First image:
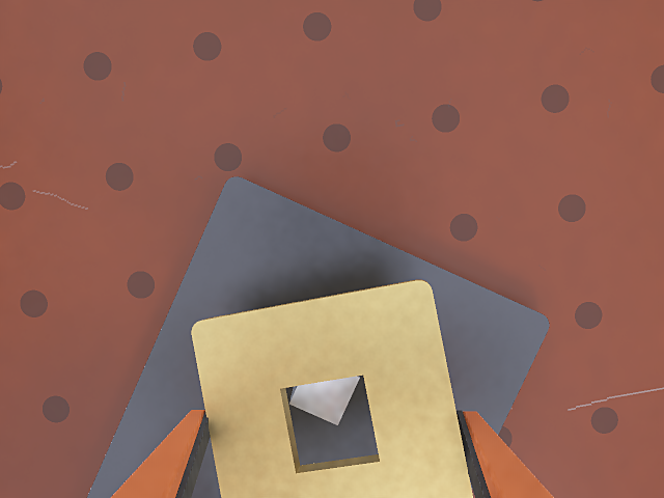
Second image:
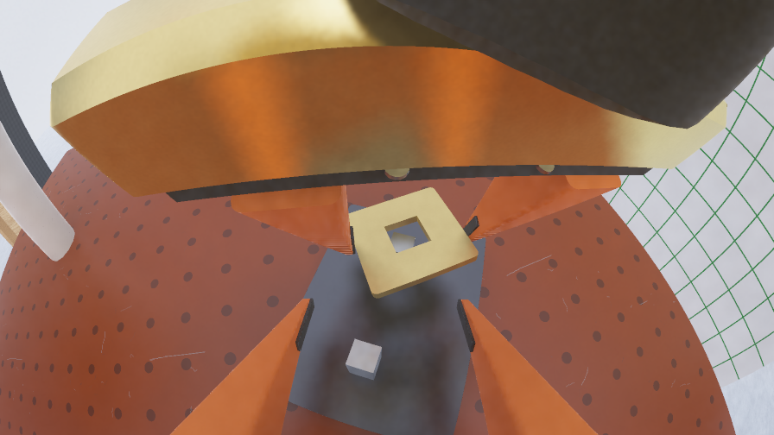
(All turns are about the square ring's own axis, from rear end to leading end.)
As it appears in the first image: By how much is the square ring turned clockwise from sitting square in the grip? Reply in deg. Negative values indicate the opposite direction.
-11

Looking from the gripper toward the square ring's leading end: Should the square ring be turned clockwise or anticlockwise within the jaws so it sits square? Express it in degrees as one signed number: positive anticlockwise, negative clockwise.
-11

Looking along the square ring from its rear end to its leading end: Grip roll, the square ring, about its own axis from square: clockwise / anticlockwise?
anticlockwise

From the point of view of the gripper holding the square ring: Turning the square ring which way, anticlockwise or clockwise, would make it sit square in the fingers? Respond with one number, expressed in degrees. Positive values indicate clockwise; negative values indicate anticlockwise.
+11

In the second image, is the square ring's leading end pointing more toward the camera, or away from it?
away
